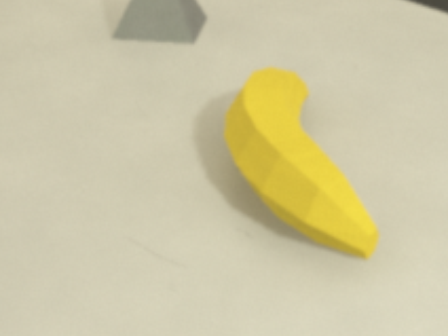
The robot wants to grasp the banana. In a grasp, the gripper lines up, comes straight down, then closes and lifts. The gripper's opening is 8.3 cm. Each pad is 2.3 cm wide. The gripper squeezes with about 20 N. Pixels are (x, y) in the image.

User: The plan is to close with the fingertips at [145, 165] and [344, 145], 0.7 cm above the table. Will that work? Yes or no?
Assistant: Yes
